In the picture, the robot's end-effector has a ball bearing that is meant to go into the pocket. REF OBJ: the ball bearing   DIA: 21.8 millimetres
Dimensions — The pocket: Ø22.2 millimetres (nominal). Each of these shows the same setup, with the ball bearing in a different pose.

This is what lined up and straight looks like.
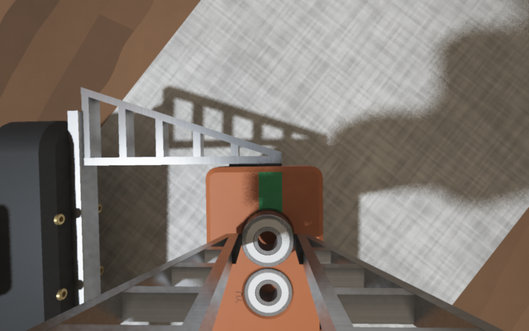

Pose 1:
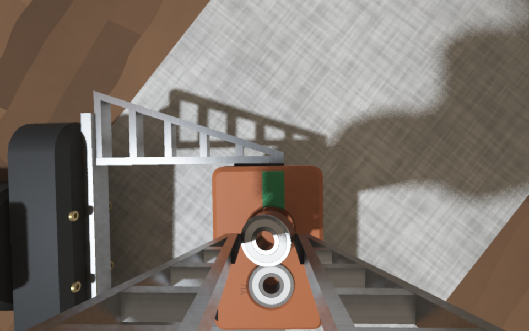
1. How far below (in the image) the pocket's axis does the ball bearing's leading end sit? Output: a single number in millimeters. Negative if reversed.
-0.1

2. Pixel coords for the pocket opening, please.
[270, 230]

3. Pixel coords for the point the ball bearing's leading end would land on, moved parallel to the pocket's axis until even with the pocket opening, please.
[270, 230]

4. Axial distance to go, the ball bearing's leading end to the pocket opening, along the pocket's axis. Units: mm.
Unclear when looking along the axis: about 0 to 13 mm. A look from the side would help.

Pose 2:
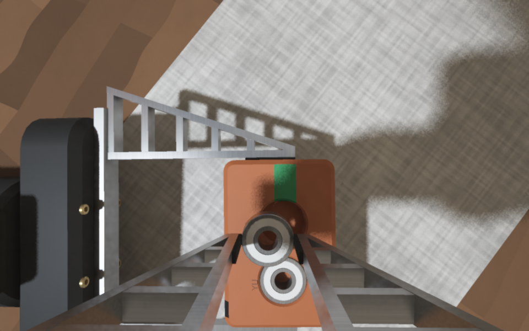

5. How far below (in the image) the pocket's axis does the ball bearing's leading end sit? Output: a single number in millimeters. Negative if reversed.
3.8

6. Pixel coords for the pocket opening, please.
[282, 224]

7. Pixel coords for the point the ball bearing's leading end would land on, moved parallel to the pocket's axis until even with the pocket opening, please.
[267, 232]

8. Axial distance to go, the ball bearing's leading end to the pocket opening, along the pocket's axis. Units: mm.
Unclear when looking along the axis: about 0 to 11 mm. A look from the side would help.

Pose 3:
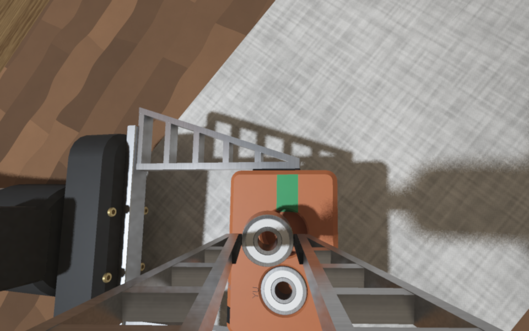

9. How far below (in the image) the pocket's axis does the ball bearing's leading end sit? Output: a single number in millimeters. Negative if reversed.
-0.1

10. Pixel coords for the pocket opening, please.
[283, 233]

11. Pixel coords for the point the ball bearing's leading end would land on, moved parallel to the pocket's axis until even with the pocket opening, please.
[271, 232]

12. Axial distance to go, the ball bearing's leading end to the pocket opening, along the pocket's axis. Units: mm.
Unclear when looking along the axis: about 0 to 15 mm. A look from the side would help.

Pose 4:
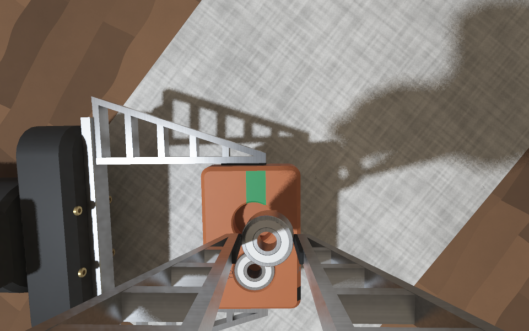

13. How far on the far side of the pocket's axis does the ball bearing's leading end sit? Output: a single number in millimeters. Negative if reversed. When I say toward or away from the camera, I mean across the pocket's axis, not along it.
-3.2

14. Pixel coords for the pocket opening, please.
[253, 223]

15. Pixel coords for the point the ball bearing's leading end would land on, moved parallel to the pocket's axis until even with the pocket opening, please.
[268, 218]

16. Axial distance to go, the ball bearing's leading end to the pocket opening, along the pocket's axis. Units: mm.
26.0 mm

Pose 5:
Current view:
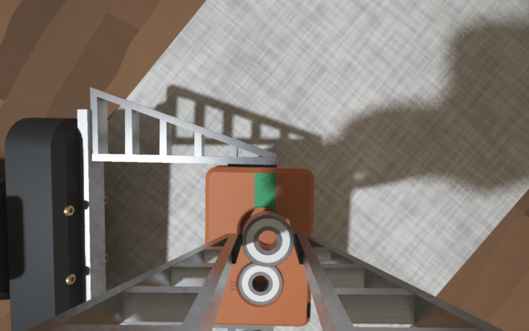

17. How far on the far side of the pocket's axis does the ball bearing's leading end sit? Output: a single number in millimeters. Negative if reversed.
-1.3

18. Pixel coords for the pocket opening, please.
[261, 230]

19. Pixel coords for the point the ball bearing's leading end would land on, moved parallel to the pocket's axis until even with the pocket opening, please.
[266, 228]

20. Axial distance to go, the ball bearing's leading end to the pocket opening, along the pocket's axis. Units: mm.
11.7 mm

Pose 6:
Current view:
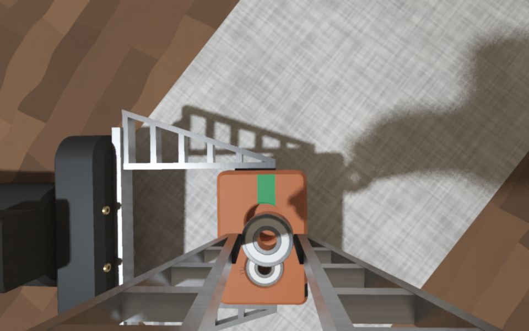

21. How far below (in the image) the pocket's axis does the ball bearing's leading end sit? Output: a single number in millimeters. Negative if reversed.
-2.7

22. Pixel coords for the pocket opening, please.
[264, 222]

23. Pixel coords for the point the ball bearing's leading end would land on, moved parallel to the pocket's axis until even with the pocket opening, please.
[270, 218]

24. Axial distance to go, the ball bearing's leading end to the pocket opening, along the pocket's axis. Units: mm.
Unclear when looking along the axis: about 27 to 46 mm. A look from the side would help.

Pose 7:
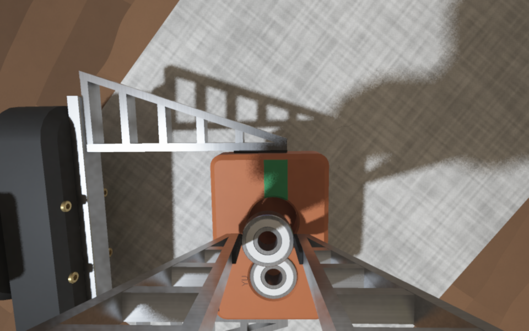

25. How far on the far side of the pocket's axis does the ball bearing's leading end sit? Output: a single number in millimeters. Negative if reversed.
5.4

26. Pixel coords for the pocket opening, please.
[272, 221]

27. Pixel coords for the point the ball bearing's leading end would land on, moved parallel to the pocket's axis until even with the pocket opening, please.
[267, 233]

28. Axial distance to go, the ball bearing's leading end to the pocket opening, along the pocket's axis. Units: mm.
2.1 mm
